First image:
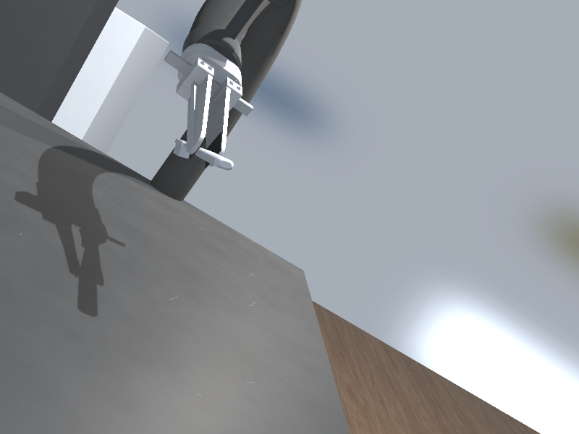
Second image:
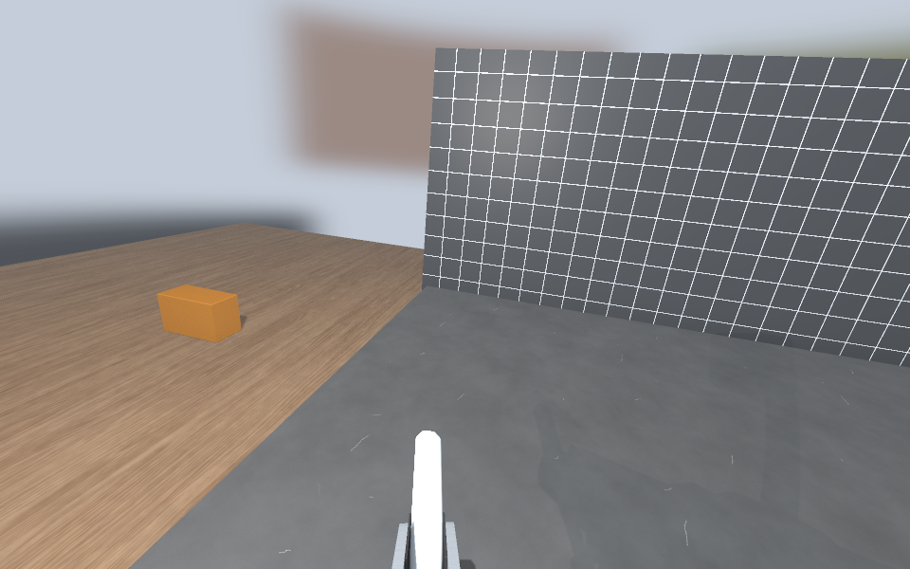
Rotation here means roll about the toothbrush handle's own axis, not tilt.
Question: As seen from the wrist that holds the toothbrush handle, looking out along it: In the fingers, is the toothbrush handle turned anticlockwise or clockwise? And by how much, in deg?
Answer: clockwise, 14.5 deg
